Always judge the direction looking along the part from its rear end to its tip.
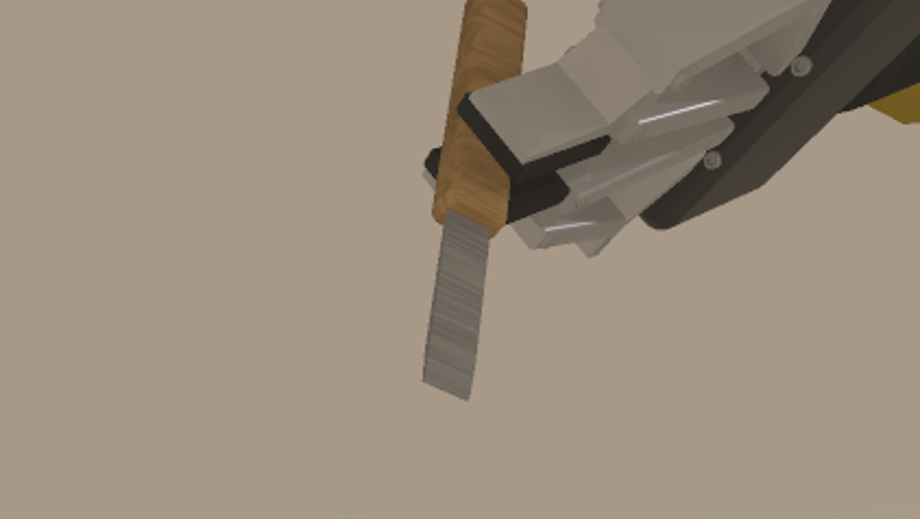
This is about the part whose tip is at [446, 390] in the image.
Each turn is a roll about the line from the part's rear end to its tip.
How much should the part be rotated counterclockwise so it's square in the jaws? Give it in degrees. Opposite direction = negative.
-4.7

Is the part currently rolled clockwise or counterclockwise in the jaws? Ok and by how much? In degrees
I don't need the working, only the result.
4.7° counterclockwise
